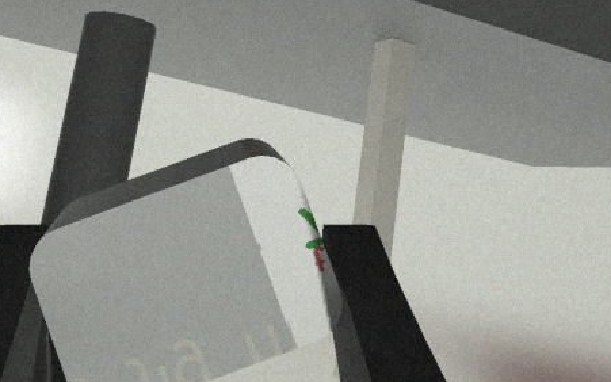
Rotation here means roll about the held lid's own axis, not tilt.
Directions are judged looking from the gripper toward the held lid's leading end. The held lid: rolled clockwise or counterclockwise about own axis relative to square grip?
counterclockwise
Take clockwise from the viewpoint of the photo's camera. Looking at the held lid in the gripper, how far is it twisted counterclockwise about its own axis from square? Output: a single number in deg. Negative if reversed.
20
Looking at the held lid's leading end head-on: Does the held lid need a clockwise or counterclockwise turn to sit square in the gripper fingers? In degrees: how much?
20° counterclockwise
